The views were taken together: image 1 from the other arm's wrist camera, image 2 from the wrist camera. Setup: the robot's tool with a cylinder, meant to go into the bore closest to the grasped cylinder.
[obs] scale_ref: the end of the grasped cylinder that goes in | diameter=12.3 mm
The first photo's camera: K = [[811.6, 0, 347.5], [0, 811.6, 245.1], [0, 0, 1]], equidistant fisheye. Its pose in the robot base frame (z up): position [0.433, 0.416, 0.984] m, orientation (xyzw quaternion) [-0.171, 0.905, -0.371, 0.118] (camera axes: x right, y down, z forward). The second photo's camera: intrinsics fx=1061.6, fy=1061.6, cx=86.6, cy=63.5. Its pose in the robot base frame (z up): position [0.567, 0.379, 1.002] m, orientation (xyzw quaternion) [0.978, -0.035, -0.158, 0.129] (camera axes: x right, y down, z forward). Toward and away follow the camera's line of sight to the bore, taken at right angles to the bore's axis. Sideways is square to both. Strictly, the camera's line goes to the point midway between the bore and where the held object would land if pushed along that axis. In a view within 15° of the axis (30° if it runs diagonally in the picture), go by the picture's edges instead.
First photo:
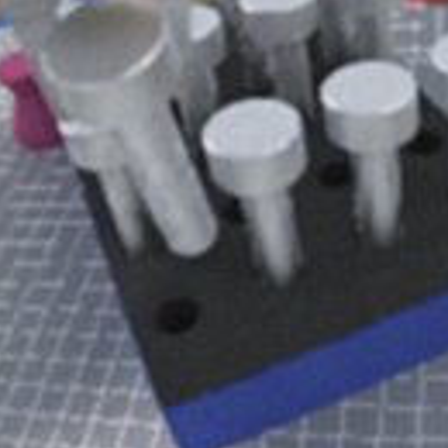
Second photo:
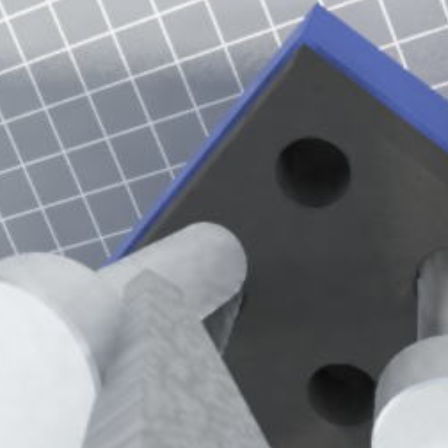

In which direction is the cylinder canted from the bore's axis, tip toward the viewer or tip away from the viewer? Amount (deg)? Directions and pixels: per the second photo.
Away, 11°
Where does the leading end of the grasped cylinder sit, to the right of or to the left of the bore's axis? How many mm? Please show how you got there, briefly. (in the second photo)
Tip at (207, 263), bore at (312, 174)
Gap along the axis ≈ 32.4 mm
Pushed straight in, it lands at (242, 184)
Its miss has a component of 61.8 px to the left
Scale that way ≈ 5.76 px/mm
Offset = 61.8 / 5.76 = 10.7 mm
So: Left, 10.7 mm
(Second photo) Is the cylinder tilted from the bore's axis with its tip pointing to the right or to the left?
Right
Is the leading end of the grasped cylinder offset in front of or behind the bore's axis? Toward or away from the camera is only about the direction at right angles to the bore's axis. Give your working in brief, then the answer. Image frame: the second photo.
The second photo: tip at (207, 263), bore at (312, 174)
The first photo: tip at (191, 232), bore at (176, 313)
Let g be the gap along the axis, d the offset away from the second photo's camera, and s the offset to the right in the second photo
s ≈ -10.7 mm
In the second photo it looks 17.4 mm out along the axis: 0.37 g + 0.92 d + 0.07 s = 17.4
In the first photo it looks 16.9 mm out along the axis: 0.69 g + 0.26 d + 0.67 s = 16.9
Solving: g = 32.4 mm, d = 6.7 mm
So: Behind
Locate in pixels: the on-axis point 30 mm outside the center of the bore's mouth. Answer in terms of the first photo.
(147, 233)
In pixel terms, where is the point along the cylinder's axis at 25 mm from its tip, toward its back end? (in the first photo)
(163, 171)
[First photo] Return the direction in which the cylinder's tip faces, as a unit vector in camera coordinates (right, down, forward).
[0.08, 0.50, 0.86]
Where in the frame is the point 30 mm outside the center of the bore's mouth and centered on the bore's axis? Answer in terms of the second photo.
(291, 246)
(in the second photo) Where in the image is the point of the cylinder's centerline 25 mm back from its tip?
(146, 300)
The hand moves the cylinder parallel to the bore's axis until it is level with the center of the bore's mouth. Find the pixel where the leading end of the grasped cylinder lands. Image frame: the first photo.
(218, 320)
